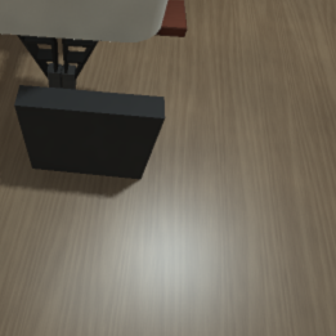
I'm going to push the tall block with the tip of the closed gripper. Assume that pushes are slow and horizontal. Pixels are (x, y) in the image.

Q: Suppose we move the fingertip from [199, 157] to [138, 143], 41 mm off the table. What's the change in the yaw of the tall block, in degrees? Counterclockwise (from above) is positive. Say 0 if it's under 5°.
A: 0

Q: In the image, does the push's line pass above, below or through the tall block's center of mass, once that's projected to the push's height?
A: Through it

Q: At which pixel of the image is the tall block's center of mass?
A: [88, 138]

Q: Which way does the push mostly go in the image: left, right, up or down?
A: left
